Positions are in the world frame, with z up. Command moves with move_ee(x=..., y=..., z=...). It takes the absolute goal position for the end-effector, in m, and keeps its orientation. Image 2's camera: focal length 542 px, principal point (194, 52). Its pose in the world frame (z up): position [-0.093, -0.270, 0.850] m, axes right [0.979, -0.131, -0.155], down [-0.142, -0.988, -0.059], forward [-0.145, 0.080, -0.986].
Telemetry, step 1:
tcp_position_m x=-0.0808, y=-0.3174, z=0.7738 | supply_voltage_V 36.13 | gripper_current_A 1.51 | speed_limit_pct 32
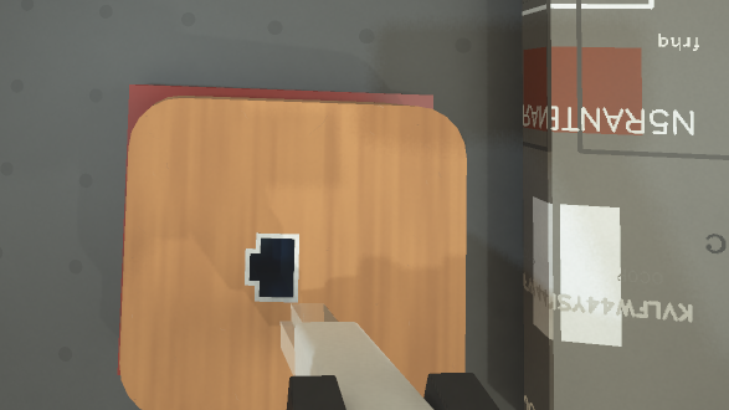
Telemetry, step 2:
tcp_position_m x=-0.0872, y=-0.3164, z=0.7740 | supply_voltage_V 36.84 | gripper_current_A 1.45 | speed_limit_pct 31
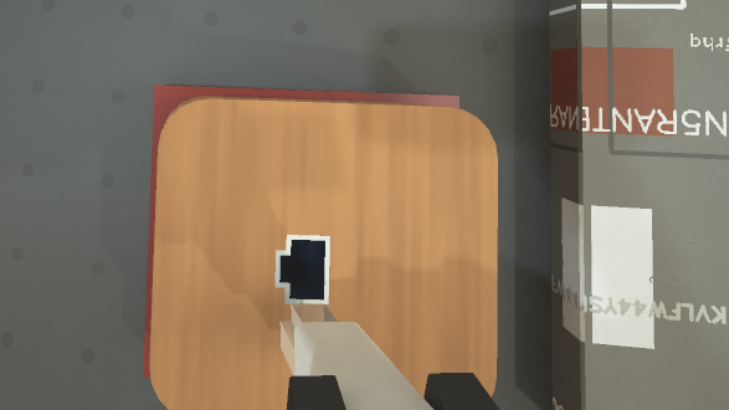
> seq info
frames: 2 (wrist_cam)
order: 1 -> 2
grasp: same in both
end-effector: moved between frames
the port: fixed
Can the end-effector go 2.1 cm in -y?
move_ee(x=-0.0872, y=-0.3374, z=0.7740)
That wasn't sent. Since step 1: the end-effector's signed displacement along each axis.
x=-0.0064, y=0.0010, z=0.0002
